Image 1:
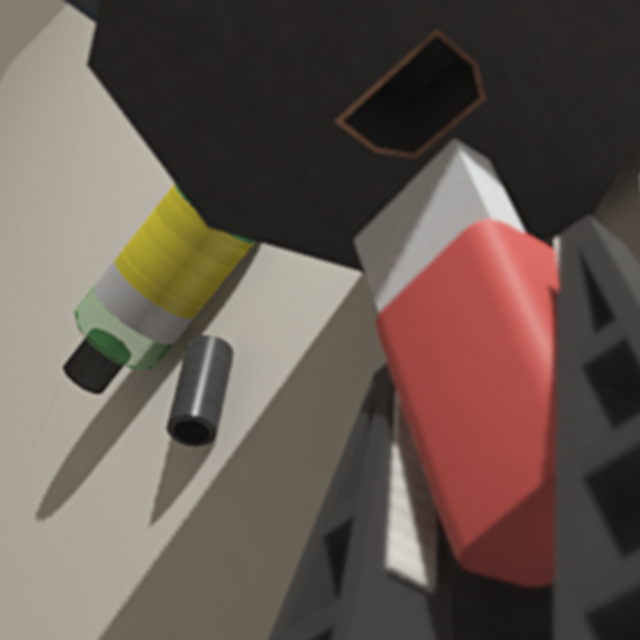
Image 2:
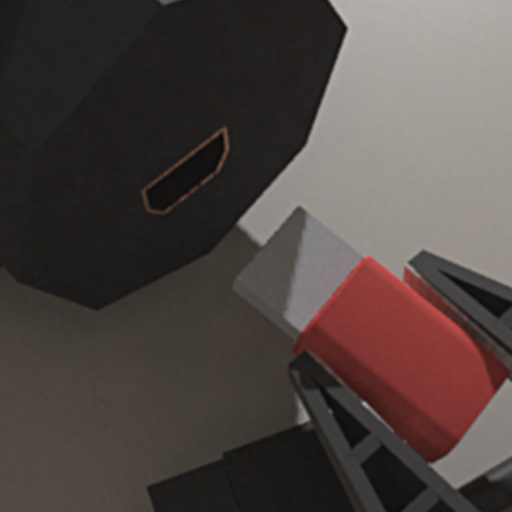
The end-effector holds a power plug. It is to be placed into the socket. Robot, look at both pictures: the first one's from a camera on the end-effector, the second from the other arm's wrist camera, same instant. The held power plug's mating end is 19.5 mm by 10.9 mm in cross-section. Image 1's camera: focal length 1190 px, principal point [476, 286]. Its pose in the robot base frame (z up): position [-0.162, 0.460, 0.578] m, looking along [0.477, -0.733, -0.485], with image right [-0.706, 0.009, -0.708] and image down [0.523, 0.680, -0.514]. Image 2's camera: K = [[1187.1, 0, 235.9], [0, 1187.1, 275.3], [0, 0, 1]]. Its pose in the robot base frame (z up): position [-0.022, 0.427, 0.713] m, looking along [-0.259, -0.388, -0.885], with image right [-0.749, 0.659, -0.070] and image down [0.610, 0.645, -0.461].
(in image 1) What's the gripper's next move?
Swing the power plug's back end 17° left and 2° towards the camera, pivoting on its tip. Move the power plug 2 mm left and 1 mm towards the camera. Then push it straight in.
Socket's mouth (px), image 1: [417, 103]
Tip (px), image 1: [431, 205]
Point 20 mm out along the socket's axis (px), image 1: [413, 189]
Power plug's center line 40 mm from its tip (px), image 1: [533, 441]
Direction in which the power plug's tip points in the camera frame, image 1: [-0.30, -0.69, 0.66]
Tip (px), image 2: [263, 250]
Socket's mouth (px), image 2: [187, 175]
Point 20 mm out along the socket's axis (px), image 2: [254, 239]
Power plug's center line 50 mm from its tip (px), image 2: [467, 415]
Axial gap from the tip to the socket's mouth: 22 mm
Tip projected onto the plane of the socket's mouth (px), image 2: [191, 181]
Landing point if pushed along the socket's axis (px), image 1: [434, 111]

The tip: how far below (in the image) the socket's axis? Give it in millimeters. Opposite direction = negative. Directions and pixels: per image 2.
0
